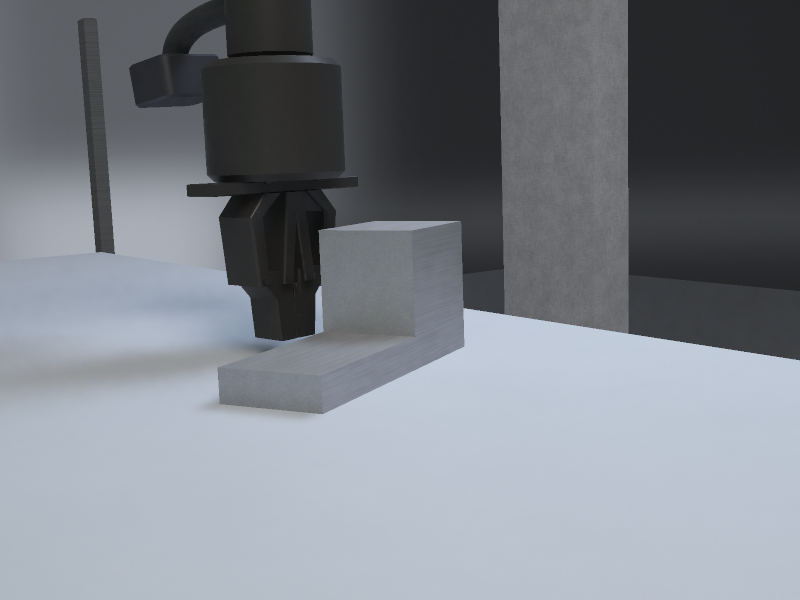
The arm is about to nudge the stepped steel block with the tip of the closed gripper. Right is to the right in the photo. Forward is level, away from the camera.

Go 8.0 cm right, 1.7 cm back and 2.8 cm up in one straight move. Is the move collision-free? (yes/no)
no
